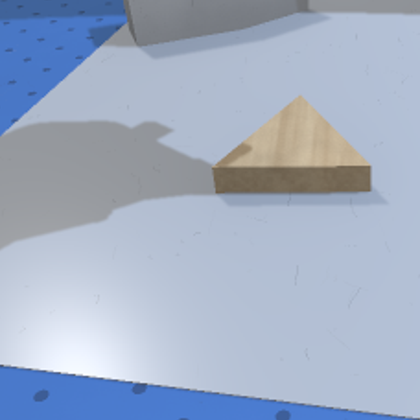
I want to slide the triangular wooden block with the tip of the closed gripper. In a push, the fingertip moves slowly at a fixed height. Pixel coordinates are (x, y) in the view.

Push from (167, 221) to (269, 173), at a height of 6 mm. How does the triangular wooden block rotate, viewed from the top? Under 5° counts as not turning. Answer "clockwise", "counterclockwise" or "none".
clockwise
